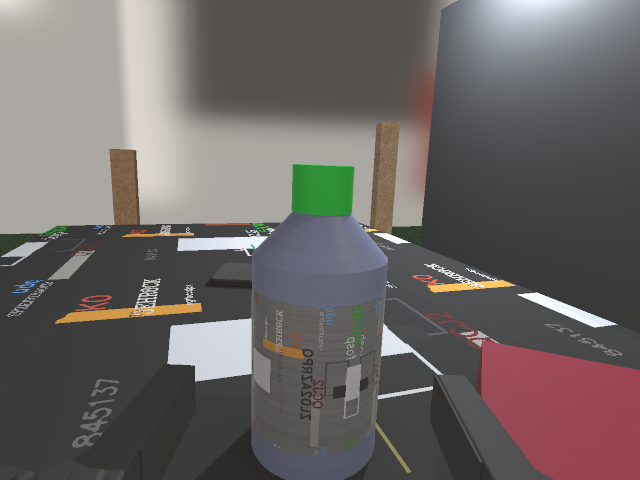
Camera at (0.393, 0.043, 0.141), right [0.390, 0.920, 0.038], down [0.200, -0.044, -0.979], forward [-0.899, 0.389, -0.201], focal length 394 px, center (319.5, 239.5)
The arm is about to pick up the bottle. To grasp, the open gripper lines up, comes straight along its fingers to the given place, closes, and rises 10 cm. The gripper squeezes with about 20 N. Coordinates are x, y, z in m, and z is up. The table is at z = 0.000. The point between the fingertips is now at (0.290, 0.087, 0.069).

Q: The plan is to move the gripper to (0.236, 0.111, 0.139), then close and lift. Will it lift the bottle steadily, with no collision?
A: No

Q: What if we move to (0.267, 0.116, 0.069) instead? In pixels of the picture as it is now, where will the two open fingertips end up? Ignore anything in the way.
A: (264, 343) and (452, 350)

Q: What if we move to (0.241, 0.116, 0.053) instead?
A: (249, 350) and (410, 357)
